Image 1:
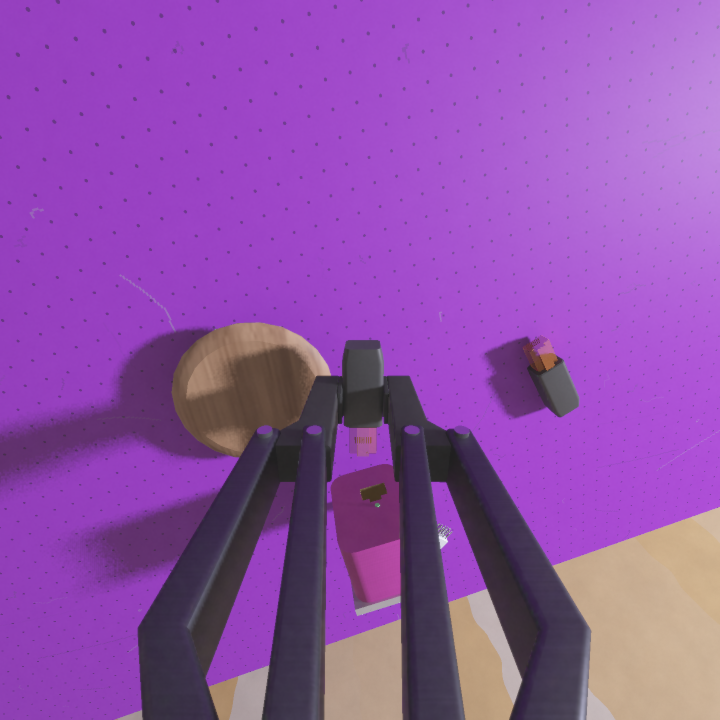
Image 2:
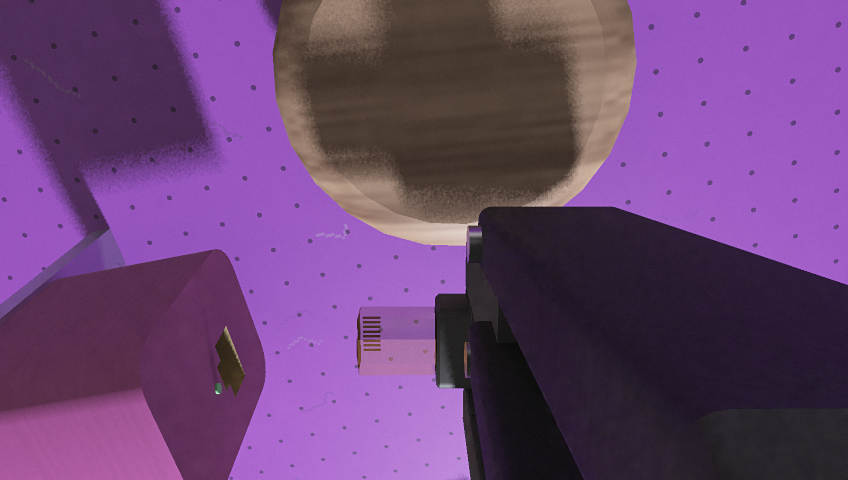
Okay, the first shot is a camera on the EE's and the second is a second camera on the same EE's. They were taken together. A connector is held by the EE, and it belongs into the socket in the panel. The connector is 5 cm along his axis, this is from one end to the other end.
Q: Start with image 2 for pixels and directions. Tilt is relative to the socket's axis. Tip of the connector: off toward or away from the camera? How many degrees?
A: Toward, 7.0°

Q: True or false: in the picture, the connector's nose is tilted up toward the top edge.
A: True
